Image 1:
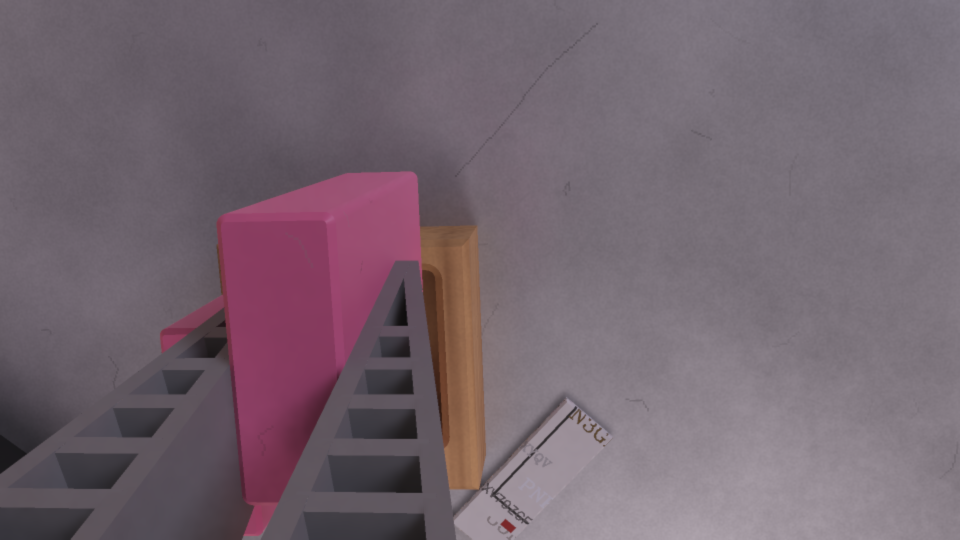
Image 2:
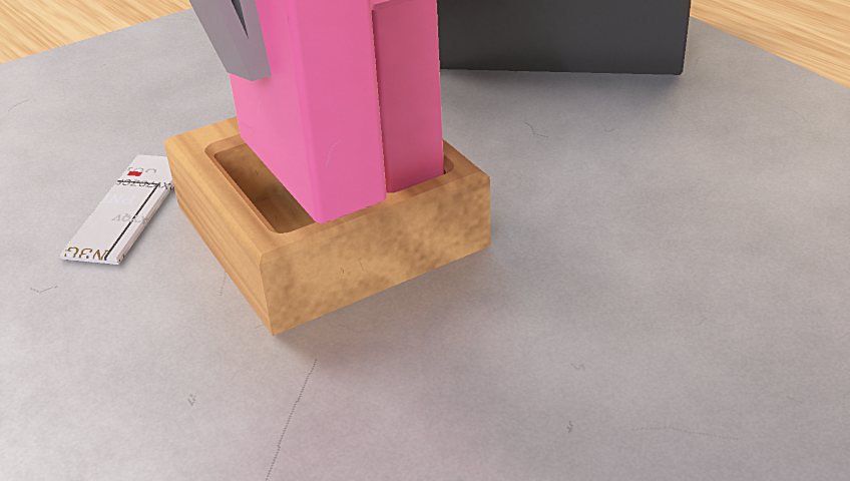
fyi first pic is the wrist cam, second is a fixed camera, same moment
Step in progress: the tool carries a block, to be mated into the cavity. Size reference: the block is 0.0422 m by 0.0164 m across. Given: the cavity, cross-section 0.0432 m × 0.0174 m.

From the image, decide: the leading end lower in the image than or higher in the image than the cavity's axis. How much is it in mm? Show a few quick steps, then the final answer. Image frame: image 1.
Leading end at (385, 269), cavity at (402, 360)
Gap along the axis ≈ 15.9 mm
Pushed straight in, it lands at (398, 256)
Its miss has a component of 104.0 px toward the top of the picture
Scale that way ≈ 4.08 px/mm
Offset = 104.0 / 4.08 = 25.5 mm
=> higher, 25.5 mm
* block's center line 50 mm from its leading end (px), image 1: (320, 332)
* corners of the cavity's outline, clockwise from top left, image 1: (360, 273), (433, 271), (442, 444), (372, 444)
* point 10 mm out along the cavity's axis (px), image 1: (394, 373)
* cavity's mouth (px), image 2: (275, 175)
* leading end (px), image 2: (310, 168)
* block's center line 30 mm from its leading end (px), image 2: (293, 43)
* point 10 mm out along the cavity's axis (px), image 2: (269, 140)
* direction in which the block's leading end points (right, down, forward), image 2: [0.04, 0.79, 0.61]
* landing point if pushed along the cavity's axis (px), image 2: (318, 226)
